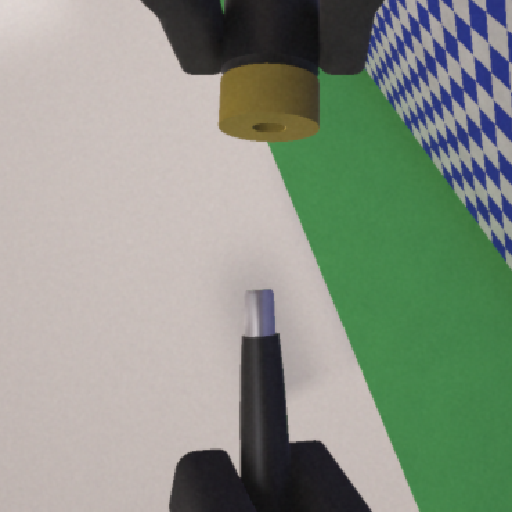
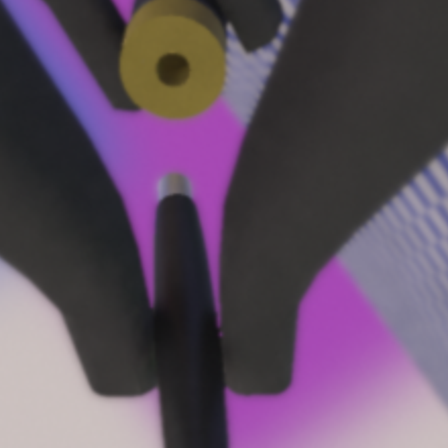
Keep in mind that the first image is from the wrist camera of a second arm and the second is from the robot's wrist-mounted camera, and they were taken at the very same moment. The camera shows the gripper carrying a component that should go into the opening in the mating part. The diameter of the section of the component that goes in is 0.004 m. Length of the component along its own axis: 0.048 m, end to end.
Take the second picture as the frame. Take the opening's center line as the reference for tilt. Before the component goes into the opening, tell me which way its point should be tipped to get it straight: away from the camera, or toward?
Away

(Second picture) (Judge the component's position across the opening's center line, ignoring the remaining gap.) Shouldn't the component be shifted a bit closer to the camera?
Yes

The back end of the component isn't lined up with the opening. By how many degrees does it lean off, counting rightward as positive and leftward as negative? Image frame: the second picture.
+6°

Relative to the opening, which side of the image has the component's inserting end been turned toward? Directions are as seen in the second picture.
Left

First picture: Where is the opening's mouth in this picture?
[269, 128]

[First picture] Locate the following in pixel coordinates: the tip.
[258, 289]

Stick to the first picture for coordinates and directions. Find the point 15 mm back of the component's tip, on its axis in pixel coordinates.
[263, 414]

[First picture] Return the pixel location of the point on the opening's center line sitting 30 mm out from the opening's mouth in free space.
[263, 368]

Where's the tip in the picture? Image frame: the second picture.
[174, 184]

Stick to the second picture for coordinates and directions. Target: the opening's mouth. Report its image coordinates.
[173, 70]

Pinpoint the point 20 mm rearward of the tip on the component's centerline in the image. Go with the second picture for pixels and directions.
[183, 295]

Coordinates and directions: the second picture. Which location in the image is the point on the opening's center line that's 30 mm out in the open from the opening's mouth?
[158, 192]

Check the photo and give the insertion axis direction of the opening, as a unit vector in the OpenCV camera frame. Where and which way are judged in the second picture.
[-0.01, -0.70, 0.72]

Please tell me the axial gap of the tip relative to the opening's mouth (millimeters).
20.7

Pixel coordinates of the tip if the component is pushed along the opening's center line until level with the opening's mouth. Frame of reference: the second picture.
[182, 103]

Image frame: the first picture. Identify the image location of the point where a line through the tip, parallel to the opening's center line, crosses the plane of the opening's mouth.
[262, 137]
